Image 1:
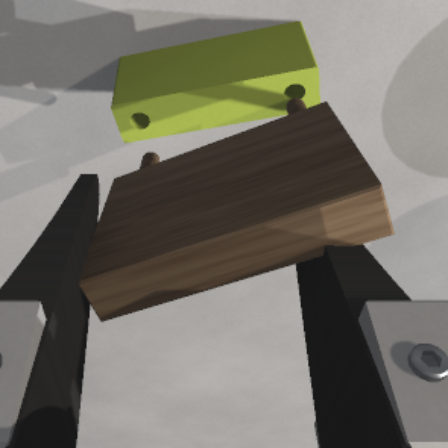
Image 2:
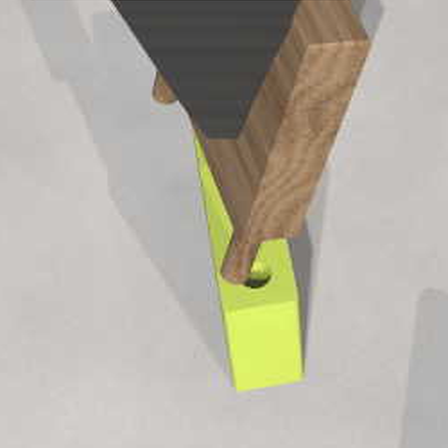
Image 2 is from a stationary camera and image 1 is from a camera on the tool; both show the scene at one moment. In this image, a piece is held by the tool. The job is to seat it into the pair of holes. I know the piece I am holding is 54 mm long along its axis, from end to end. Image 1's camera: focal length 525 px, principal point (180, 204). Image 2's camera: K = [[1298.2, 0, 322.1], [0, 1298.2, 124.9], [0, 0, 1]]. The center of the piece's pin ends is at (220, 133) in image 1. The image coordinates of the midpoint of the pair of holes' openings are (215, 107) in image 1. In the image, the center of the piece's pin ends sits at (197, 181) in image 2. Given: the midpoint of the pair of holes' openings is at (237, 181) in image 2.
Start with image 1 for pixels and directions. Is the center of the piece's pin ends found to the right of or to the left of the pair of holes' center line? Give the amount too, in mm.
0.7 mm right
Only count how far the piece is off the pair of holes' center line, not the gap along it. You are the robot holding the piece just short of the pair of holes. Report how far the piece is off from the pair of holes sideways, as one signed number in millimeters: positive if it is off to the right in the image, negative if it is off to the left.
+0.7 mm
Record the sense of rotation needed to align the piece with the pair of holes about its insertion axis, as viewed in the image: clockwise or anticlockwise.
clockwise
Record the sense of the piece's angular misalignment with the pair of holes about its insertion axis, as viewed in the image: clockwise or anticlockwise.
anticlockwise
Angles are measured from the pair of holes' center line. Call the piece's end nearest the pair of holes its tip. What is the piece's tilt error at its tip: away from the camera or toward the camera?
The tip is off by 16° away from the camera.
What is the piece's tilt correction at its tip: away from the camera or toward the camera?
The tip needs 16° toward the camera.
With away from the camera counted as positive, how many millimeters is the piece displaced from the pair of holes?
6.3 mm
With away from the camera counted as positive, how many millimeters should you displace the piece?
-6.3 mm
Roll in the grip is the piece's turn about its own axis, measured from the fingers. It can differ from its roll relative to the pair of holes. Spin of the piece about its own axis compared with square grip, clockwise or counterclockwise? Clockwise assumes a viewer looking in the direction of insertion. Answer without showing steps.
counterclockwise
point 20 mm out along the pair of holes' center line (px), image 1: (220, 161)
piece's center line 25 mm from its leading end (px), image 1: (223, 178)
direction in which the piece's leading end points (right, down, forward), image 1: [0.04, -0.48, 0.88]
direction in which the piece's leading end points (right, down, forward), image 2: [-0.25, 0.67, 0.70]
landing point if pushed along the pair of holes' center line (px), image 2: (198, 188)
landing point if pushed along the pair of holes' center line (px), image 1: (220, 128)
